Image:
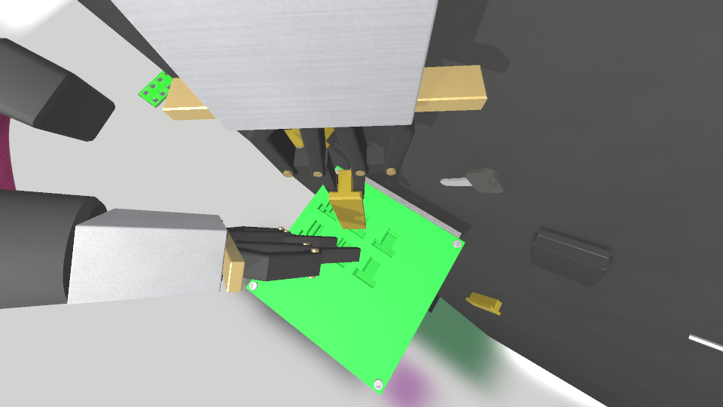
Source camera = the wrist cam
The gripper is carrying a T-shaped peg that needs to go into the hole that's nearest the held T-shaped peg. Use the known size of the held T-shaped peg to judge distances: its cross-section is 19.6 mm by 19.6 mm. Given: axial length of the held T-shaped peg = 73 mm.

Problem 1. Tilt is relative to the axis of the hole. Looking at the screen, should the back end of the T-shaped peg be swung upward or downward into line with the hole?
downward
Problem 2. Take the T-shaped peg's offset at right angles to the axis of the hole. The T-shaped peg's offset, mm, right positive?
-4.1 mm
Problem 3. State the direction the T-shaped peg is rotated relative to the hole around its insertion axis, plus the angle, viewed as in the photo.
counterclockwise, 34°
